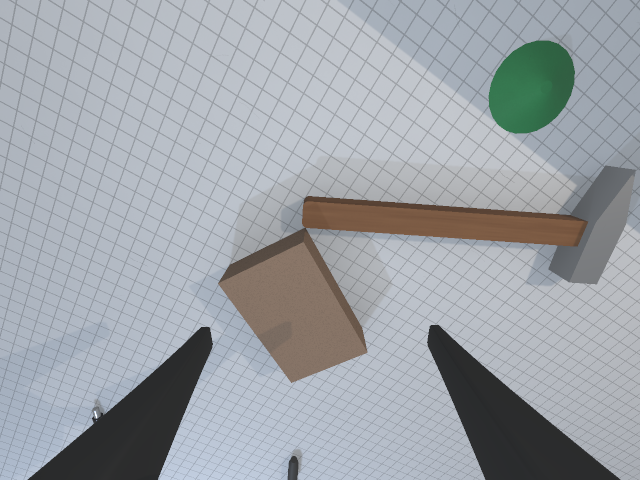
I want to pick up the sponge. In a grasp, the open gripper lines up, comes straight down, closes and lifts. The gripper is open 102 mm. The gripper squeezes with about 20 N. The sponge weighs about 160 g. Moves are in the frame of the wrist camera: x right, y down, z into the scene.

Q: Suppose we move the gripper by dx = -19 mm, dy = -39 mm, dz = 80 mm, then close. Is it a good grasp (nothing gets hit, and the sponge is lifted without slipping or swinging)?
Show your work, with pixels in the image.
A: Open fingertips: [225, 247] and [362, 246]
Their height above the table: 6 mm
Way in: clear.
The fingers overlap it by 23 mm from their tips.
They meet a corner or a slope.
That's too steep for friction to hold.
Answer: No

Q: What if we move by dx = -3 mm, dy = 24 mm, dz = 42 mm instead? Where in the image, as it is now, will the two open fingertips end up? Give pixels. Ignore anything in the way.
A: [232, 352] and [398, 350]

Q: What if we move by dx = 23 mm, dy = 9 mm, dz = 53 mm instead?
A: [277, 322] and [433, 321]

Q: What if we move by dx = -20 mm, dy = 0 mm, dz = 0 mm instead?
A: [169, 335] and [386, 334]

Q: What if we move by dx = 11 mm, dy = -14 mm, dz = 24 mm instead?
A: [247, 296] and [432, 294]
